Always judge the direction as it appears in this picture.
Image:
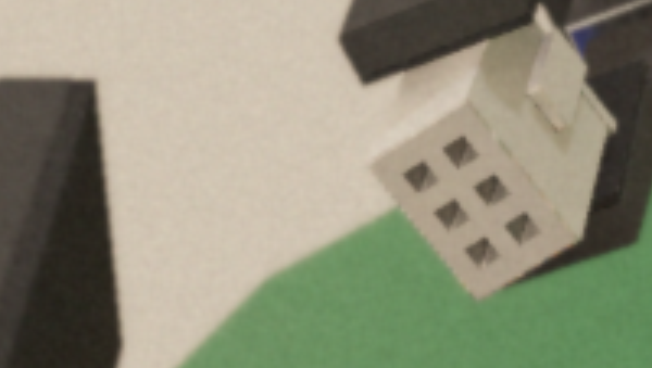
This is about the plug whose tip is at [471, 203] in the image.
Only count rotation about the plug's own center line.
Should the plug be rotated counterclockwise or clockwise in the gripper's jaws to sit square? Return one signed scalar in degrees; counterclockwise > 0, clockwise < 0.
-12.3
